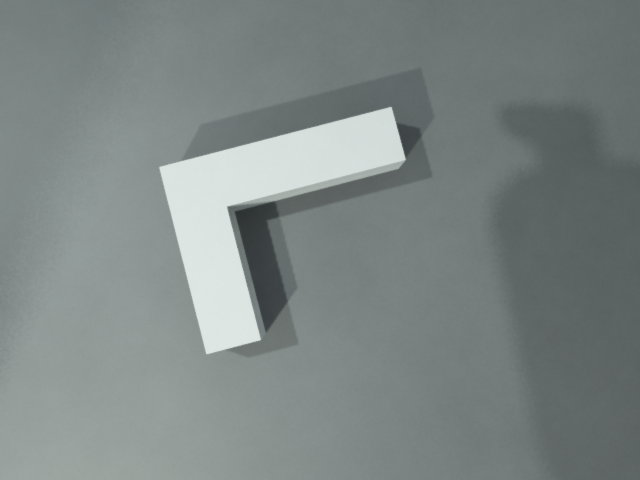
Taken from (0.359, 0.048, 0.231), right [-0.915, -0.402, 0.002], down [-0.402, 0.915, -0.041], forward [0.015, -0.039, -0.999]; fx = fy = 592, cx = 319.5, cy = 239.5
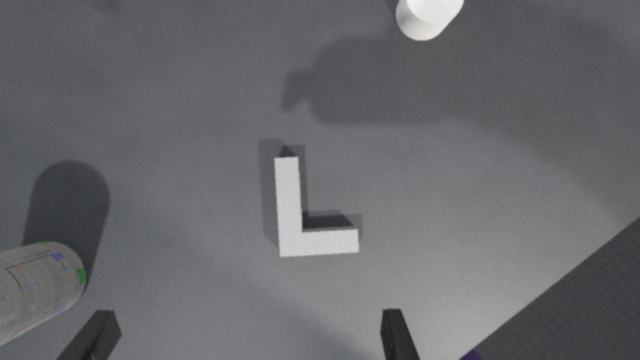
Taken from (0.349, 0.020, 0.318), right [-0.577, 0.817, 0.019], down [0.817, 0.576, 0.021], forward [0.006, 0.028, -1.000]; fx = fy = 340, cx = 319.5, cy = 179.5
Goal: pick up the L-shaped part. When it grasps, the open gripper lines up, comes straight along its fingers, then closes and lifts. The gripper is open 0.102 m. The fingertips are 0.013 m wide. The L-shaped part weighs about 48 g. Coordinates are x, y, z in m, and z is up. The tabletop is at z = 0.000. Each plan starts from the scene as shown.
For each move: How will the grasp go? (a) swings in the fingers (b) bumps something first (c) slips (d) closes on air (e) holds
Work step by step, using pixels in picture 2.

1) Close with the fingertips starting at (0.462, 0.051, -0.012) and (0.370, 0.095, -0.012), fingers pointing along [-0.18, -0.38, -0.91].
Open fingertips: (271, 285) and (363, 234)
Their height above the table: -0.012 m
Way in: a finger hits the table at (374, 247).
Answer: b

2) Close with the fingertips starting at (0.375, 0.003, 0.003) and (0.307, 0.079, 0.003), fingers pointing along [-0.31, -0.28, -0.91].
Open fingertips: (281, 184) and (391, 172)
Their height above the table: 0.003 m
Way in: a finger hits the L-shaped part at (277, 202).
Answer: b

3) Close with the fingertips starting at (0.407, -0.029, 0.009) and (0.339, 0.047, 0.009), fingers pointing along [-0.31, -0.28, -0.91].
Open fingertips: (231, 193) and (343, 180)
Their height above the table: 0.009 m
Way in: clear.
The fingers overlap it by 0.015 m from their tips.
Width at the pads: 0.020 m
Once gripped, the pads press on it head-on.
Weight: about 48 g
Center of mass: (304, 218)
The pads can hold that.
Answer: e

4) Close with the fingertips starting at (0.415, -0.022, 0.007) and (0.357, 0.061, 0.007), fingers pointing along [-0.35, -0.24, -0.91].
Open fingertips: (233, 205) and (345, 205)
Their height above the table: 0.007 m
Way in: clear.
The fingers overlap it by 0.017 m from their tips.
Width at the pads: 0.020 m
Once gripped, the pads press on it head-on.
Weight: about 48 g
Center of mass: (304, 218)
The pads can hold that.
Answer: e

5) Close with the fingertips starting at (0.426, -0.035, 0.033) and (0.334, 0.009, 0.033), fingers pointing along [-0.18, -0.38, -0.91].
Open fingertips: (205, 210) and (312, 151)
Their height above the table: 0.033 m
Way in: clear.
Between the pads: nothing. They close 0.012 m short of it.
Answer: d
